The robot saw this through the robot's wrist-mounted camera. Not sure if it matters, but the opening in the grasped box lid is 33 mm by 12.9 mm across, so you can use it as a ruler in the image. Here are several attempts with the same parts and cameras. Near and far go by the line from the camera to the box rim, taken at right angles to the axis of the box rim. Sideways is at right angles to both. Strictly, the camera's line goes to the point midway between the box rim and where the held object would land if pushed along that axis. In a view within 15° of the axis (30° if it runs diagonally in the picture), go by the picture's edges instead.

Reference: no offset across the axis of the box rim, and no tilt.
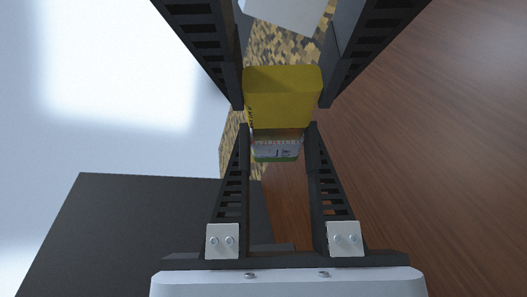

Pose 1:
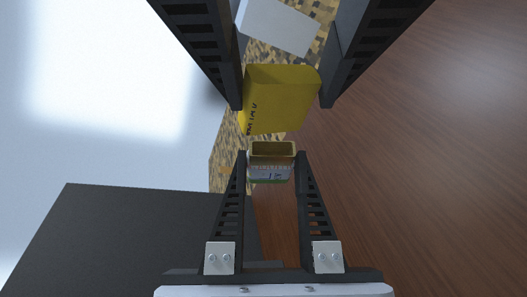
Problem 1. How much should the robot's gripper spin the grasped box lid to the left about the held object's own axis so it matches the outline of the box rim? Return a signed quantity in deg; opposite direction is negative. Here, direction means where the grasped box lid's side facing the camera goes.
17
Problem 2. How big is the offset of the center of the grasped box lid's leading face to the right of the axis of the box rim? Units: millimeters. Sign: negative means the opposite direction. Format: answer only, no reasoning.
-3.9
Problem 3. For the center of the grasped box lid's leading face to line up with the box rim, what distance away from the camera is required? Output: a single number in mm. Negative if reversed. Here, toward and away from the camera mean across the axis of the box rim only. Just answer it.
-1.6
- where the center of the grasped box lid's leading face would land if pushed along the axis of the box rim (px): [267, 145]
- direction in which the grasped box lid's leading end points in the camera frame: [-0.21, 0.62, 0.76]

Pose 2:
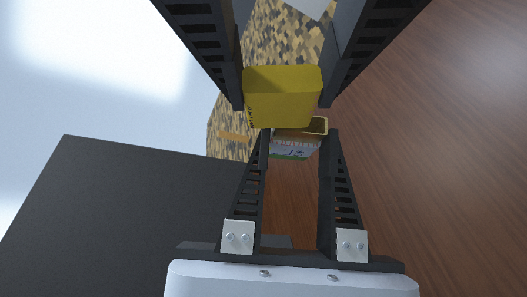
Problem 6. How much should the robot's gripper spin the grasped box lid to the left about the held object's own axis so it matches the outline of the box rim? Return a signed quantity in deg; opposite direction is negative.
5
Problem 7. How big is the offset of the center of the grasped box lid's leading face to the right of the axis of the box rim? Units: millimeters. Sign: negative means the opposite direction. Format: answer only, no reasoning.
-14.5
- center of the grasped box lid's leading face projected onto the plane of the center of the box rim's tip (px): [277, 118]
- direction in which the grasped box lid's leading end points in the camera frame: [0.02, 0.40, 0.92]

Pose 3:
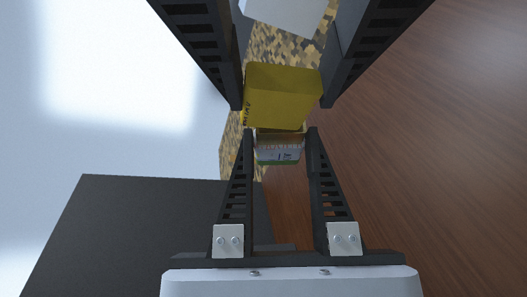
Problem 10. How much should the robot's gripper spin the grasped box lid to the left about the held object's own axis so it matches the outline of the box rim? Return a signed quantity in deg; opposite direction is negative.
0
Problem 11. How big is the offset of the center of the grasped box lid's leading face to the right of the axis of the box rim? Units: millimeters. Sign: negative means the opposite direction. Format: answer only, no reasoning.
-6.5
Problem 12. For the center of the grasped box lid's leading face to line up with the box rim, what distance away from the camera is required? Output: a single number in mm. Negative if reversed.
0.9
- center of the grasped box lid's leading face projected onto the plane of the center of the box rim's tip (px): [270, 125]
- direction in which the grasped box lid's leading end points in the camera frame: [-0.18, 0.40, 0.90]
